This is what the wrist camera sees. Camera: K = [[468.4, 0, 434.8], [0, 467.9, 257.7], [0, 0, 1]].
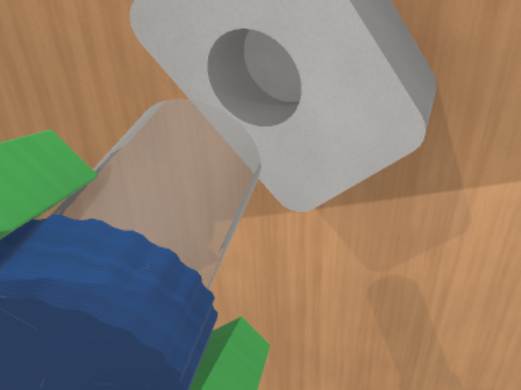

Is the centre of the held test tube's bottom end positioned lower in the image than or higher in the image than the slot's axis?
lower
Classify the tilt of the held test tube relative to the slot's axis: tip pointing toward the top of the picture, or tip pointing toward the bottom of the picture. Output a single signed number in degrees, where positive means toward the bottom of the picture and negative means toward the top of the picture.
-9
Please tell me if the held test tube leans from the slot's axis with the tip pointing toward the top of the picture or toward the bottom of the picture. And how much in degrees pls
up, 9 deg
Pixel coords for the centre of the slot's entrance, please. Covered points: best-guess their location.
[254, 80]
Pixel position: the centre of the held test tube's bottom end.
[202, 151]
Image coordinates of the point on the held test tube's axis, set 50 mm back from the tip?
[94, 319]
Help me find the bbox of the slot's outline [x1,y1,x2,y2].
[207, 29, 301, 126]
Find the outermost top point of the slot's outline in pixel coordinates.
[243, 28]
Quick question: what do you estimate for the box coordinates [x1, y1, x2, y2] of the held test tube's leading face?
[146, 102, 255, 193]
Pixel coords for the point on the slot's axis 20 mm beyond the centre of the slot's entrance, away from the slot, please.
[225, 99]
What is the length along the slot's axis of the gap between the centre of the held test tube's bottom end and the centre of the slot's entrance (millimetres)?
40 mm
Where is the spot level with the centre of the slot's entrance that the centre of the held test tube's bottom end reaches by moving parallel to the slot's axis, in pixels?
[265, 101]
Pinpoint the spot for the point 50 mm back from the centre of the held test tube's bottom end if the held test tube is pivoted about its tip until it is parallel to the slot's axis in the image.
[38, 280]
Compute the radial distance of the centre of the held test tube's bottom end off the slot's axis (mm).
7 mm
